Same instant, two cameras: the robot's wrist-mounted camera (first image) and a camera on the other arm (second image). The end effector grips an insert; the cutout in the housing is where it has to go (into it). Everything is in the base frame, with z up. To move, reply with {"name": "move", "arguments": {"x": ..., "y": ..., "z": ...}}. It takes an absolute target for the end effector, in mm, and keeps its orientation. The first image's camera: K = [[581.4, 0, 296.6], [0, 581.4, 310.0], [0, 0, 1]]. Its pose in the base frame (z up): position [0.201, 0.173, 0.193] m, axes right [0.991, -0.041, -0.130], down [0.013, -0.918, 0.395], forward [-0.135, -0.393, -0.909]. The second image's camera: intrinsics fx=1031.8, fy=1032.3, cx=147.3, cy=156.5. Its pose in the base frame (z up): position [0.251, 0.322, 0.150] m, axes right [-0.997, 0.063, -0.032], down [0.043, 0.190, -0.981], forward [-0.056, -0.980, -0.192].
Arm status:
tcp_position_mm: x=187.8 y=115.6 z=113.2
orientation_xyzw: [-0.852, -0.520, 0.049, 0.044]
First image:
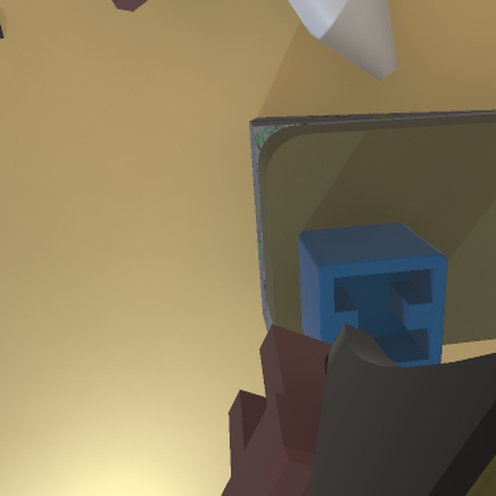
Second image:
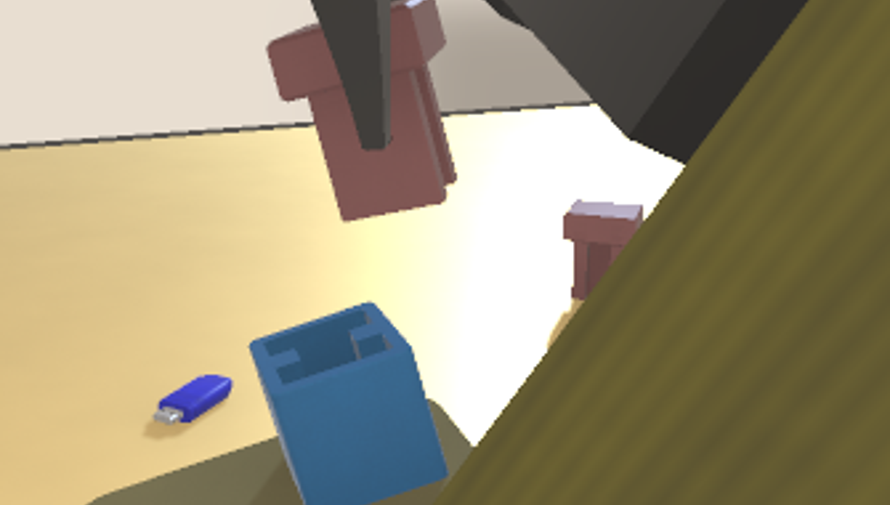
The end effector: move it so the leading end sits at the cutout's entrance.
{"name": "move", "arguments": {"x": 203.9, "y": 115.4, "z": 82.0}}
